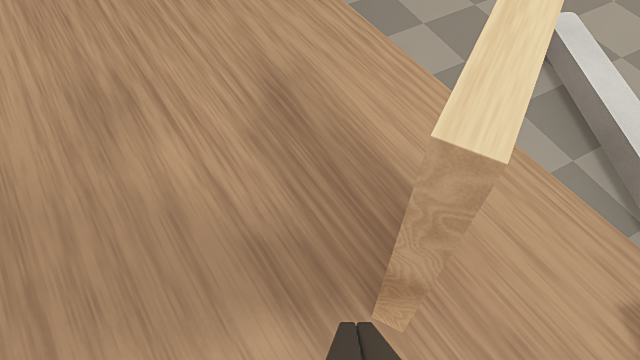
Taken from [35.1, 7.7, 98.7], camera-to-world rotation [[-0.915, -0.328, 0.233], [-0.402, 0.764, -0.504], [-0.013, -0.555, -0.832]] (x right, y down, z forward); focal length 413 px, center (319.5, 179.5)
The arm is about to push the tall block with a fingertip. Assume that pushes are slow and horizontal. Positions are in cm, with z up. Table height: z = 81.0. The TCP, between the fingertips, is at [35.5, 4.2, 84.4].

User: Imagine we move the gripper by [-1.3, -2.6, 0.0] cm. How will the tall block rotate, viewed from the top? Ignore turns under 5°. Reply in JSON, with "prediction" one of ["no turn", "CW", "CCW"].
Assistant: {"prediction": "CCW"}

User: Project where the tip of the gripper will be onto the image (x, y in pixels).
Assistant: [416, 281]

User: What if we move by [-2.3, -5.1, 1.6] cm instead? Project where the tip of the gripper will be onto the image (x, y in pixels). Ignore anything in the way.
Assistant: [471, 213]

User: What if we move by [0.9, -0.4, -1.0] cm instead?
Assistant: [334, 322]

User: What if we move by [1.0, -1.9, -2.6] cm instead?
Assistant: [346, 296]
